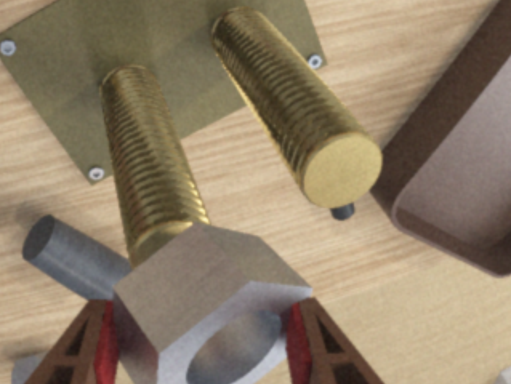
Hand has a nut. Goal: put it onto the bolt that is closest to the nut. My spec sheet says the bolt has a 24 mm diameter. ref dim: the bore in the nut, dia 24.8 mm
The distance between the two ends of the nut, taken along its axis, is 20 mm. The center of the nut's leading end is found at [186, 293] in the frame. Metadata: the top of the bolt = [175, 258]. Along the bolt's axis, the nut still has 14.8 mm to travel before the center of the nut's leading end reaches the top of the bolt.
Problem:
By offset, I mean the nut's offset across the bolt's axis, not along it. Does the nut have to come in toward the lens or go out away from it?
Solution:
out
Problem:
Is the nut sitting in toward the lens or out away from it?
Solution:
in
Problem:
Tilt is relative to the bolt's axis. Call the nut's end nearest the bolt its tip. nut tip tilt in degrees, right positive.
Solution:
-18.6
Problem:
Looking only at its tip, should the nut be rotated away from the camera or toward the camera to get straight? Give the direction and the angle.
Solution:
Away from the camera, 4.6°
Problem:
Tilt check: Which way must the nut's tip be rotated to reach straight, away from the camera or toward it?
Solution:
The tip must be rotated 4.6° away from the camera.
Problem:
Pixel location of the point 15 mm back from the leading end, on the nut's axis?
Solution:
[221, 336]
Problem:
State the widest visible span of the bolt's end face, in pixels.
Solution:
84
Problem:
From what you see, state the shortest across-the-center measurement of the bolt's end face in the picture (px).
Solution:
60
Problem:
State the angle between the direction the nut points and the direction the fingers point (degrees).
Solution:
33.9
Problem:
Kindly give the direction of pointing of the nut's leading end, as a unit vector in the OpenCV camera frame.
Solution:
[-0.53, -0.50, 0.68]
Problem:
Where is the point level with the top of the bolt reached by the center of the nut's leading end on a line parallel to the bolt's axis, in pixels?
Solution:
[174, 252]
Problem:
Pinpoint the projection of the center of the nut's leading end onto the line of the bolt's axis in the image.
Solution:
[187, 300]
